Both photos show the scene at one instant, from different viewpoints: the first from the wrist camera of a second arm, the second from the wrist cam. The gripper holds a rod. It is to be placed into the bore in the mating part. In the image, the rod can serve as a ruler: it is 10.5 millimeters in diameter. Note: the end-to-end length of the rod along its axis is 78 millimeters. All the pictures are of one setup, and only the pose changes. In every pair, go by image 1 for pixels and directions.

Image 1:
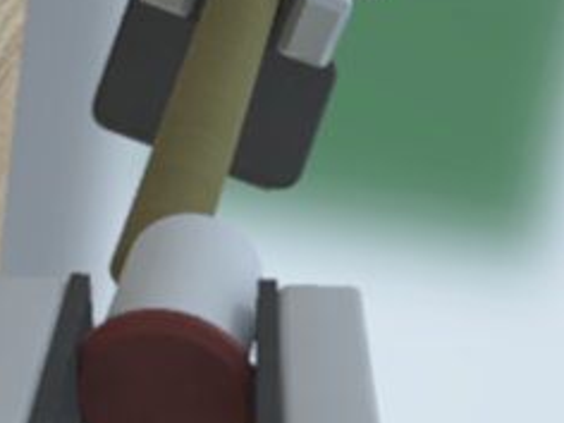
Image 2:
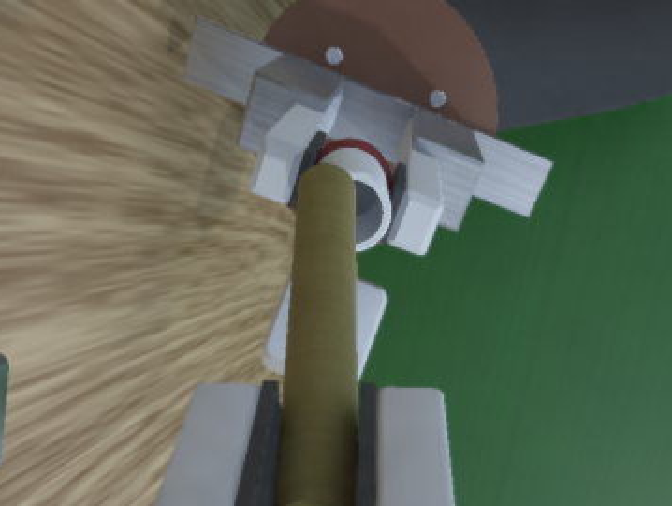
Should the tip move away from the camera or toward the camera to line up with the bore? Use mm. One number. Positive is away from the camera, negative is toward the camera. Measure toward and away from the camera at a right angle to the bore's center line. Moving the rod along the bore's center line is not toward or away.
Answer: -5.1

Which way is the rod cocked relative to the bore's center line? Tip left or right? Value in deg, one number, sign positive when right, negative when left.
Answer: -0.5

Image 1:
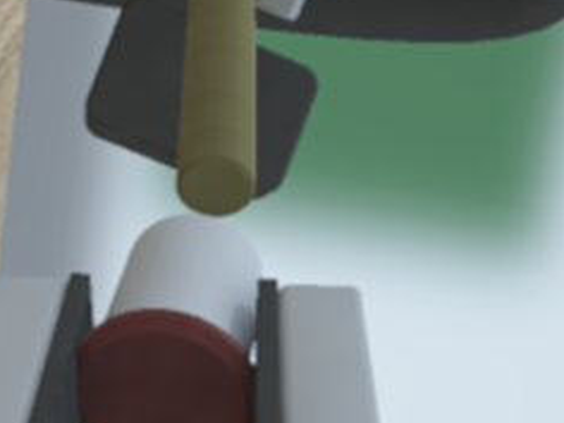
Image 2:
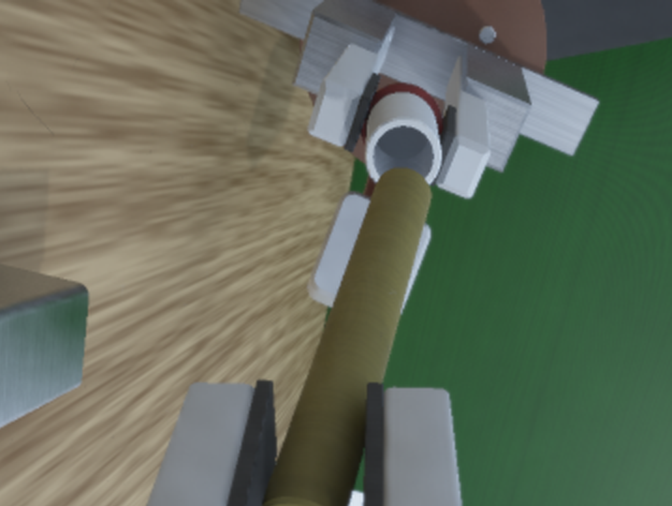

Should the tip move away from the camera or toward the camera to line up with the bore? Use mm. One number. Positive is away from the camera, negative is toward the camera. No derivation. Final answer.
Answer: 0.2

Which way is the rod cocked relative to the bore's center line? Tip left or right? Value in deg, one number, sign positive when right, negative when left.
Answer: 8.6
